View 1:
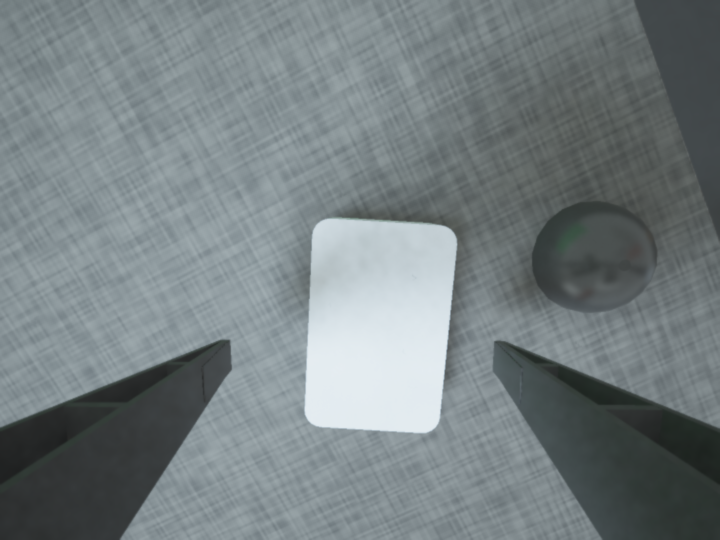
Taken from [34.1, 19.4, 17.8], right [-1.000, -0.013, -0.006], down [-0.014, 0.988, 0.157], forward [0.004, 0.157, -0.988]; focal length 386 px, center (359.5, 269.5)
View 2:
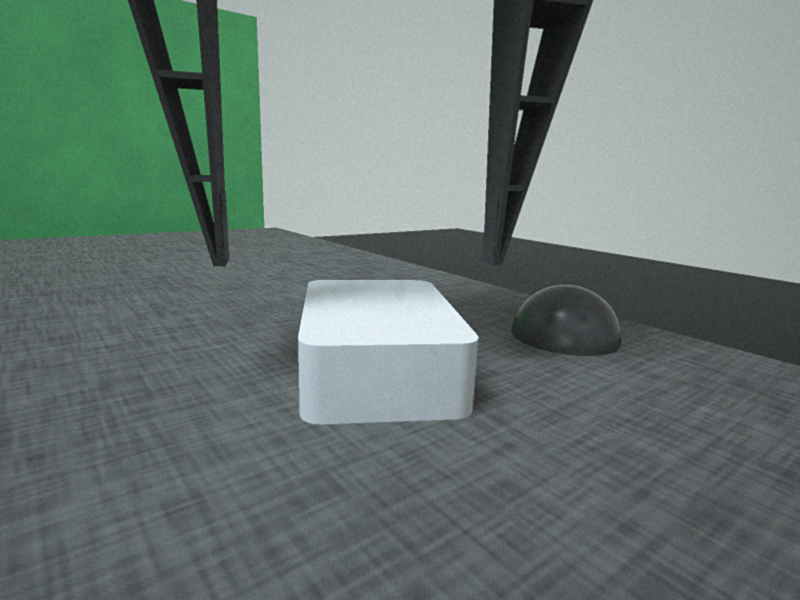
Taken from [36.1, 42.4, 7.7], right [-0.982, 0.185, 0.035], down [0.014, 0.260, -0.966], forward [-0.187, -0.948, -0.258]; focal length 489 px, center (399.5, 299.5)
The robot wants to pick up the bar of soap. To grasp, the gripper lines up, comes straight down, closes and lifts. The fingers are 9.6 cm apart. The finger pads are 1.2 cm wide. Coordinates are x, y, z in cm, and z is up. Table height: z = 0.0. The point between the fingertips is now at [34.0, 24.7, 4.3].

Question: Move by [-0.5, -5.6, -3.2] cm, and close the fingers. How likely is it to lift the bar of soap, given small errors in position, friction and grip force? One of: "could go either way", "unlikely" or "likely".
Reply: unlikely
